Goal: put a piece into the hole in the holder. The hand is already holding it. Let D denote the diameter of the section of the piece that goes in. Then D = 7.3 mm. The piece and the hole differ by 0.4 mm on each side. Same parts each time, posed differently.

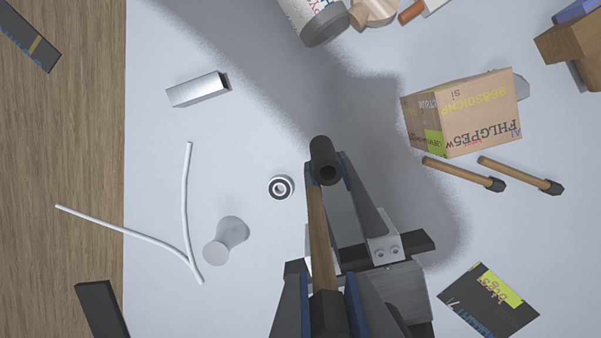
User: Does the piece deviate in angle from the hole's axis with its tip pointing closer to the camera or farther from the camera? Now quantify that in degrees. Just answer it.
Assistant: 0.0 degrees
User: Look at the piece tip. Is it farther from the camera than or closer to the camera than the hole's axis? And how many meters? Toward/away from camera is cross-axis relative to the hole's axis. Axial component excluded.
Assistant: 0.008 m farther

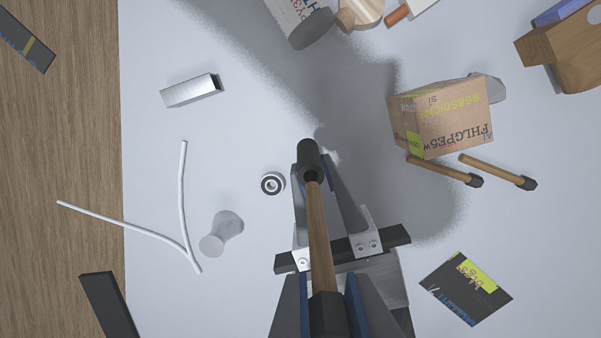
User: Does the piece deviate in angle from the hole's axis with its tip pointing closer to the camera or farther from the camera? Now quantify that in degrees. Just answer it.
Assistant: 0.0 degrees
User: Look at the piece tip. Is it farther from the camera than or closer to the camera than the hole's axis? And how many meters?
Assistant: 0.000 m

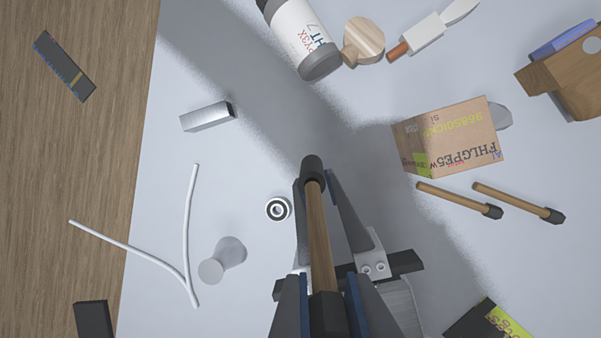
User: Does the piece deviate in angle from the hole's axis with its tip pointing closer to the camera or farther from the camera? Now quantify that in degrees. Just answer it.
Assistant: 11.6 degrees closer
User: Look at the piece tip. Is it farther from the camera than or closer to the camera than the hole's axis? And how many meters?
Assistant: 0.002 m closer

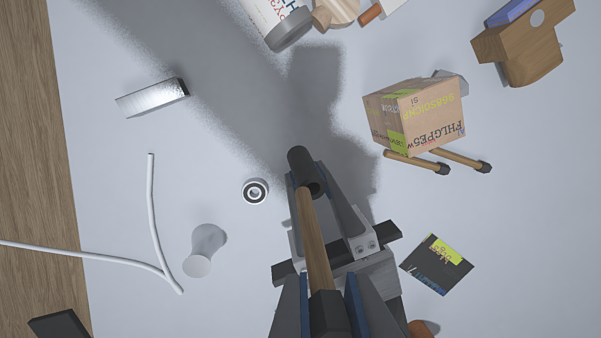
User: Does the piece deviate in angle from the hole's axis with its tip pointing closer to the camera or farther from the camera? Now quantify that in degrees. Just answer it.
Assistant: 7.3 degrees farther
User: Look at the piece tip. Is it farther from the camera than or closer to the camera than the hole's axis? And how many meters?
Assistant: 0.003 m closer

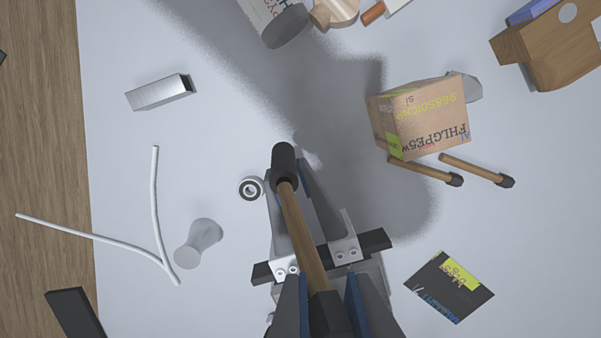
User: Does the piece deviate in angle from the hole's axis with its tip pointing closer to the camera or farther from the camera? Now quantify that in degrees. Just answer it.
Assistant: 0.5 degrees closer
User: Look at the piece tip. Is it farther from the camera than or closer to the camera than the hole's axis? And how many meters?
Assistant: 0.000 m

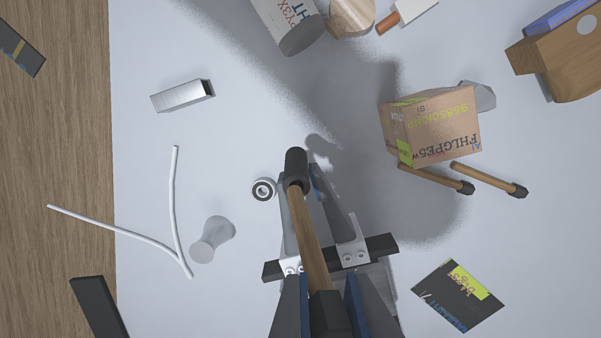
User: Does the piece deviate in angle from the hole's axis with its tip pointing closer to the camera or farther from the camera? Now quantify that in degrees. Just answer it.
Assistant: 1.9 degrees farther
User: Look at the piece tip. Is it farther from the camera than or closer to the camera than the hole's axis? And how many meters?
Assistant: 0.003 m closer

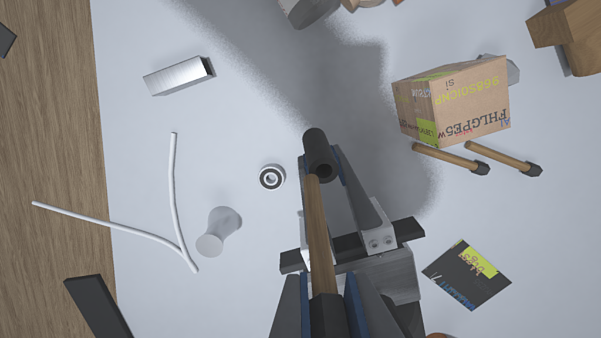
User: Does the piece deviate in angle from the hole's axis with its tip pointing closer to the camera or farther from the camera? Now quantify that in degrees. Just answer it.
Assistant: 1.3 degrees closer
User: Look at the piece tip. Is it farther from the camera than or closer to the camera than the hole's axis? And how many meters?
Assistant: 0.002 m farther

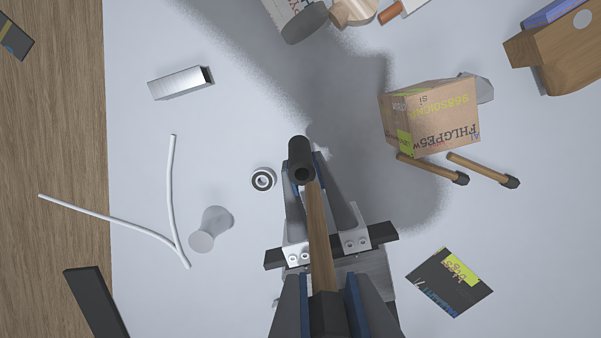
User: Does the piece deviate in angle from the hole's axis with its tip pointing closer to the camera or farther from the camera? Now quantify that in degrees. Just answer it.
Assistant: 1.8 degrees farther
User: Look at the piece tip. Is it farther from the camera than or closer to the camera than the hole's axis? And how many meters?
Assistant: 0.001 m farther
